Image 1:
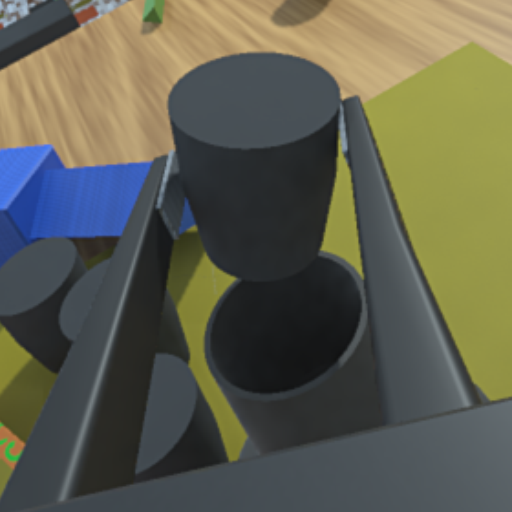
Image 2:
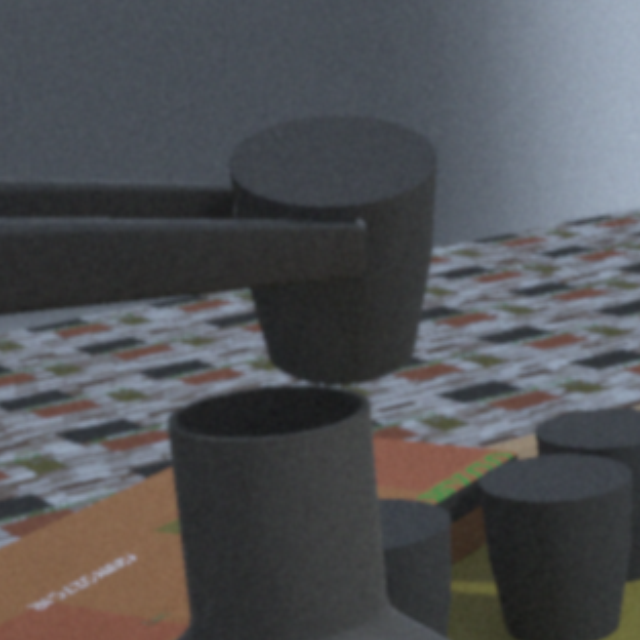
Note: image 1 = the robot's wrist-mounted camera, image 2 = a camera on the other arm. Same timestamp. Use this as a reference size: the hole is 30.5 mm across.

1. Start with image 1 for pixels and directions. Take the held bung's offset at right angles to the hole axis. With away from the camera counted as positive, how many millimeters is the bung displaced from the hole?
12.2 mm
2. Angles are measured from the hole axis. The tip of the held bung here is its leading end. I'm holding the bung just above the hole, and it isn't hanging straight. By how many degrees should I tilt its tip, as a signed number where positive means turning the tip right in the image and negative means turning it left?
17°
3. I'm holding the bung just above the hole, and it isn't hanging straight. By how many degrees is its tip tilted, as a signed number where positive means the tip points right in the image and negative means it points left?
-17°
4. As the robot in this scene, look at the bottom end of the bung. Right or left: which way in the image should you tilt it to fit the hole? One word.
right
